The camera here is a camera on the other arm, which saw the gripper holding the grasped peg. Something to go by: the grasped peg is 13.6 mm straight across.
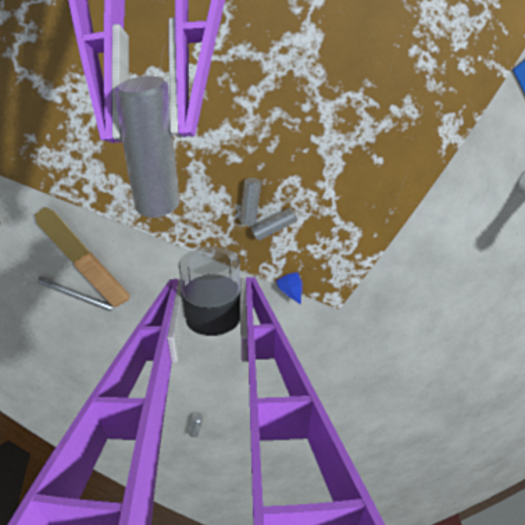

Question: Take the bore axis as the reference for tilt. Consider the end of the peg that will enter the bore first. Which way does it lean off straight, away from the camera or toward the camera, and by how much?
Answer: Away from the camera, 11°
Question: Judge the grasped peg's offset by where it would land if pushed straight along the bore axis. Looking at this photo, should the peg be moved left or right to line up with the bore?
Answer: It should be moved right.
